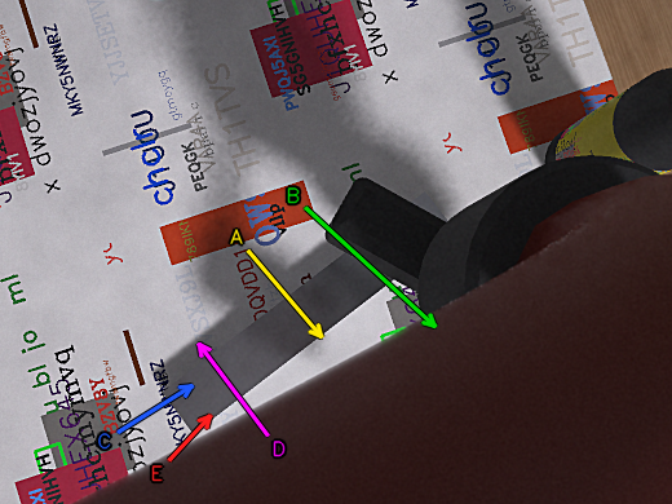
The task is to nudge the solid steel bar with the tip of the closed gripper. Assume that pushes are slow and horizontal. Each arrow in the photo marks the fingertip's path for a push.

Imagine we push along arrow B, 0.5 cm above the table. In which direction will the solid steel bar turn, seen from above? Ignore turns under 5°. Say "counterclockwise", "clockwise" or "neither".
clockwise
